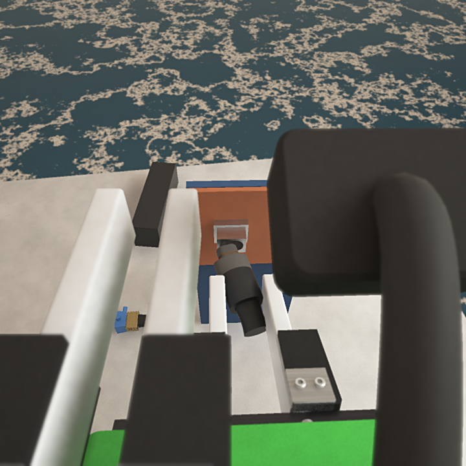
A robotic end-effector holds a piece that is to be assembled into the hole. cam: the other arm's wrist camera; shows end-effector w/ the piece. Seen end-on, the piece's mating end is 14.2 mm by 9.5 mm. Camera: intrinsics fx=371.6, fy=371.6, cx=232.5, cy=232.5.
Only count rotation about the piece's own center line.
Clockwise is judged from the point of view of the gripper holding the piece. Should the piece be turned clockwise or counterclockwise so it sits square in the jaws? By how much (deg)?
1° counterclockwise
